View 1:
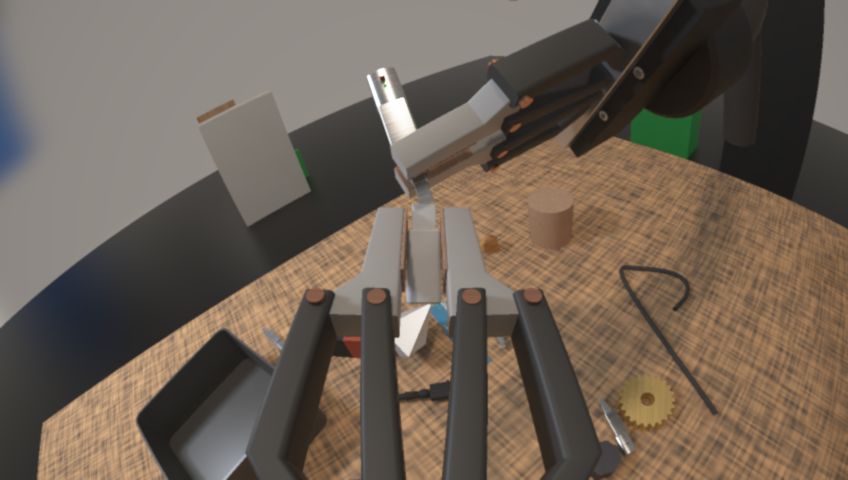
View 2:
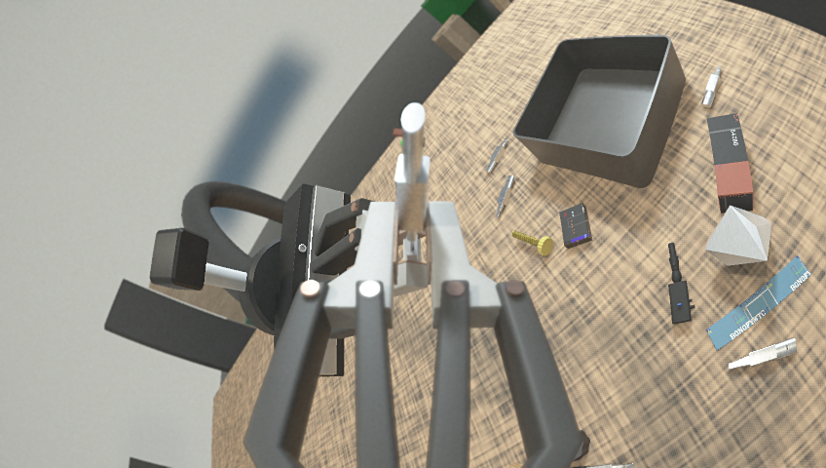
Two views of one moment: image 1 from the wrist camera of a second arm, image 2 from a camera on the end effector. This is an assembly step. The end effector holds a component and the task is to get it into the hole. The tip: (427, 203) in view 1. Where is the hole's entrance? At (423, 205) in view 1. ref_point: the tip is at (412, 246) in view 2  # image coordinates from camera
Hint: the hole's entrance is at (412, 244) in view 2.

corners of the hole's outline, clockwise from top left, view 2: (410, 237), (413, 237), (413, 251), (410, 251)
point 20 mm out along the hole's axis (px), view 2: (411, 227)
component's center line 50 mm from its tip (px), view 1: (385, 85)
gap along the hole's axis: 1 mm
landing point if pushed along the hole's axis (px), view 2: (412, 247)
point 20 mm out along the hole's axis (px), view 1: (423, 150)
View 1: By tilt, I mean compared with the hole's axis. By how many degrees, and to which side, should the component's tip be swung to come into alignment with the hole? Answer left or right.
18.4 degrees, left
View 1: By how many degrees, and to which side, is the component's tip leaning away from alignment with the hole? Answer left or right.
18.4 degrees, right
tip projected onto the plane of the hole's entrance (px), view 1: (427, 205)
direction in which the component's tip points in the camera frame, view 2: [-0.01, 0.57, 0.82]
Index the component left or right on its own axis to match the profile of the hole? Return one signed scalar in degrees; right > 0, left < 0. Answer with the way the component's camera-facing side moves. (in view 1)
5.5
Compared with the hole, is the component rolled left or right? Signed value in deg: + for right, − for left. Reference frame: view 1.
-5.5
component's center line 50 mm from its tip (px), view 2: (413, 136)
